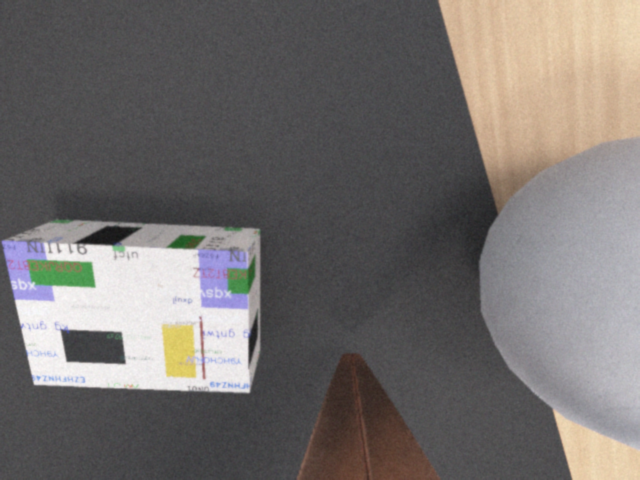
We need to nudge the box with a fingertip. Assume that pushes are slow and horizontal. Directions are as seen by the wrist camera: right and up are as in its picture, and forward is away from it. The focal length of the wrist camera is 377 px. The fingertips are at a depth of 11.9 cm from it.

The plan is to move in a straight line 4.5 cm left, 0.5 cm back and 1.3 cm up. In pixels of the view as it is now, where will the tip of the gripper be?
(203, 320)

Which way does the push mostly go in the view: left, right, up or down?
left

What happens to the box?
It slides along with almost no turn.
